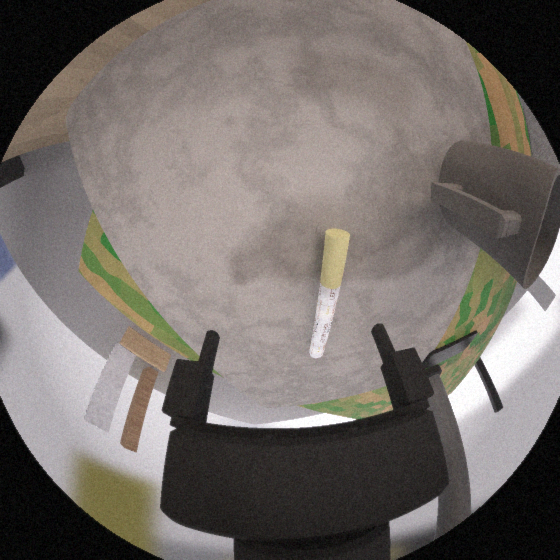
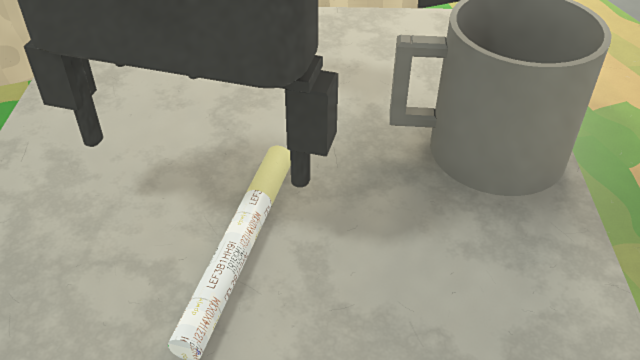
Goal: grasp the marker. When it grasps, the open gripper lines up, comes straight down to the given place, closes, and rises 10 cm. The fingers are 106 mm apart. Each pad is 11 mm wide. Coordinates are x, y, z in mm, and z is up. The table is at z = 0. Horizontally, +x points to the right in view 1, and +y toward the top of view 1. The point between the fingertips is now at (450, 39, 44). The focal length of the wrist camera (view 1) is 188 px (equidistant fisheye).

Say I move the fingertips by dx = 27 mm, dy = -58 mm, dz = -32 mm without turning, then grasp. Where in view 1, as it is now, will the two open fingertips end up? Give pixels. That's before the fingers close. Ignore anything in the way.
(265, 343) and (365, 336)

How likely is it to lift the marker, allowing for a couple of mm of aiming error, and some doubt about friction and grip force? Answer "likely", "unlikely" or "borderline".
borderline
